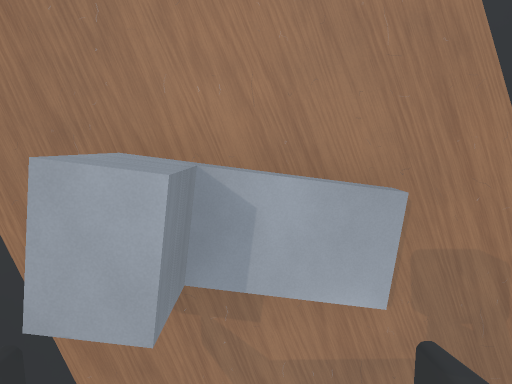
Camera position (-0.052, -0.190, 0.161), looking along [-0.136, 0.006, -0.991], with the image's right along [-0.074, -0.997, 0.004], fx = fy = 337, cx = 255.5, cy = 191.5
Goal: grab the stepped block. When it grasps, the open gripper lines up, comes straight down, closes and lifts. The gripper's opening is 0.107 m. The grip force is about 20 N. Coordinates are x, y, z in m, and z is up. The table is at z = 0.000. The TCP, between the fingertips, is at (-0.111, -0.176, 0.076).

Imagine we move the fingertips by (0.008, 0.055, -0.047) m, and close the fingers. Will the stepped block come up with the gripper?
Yes.
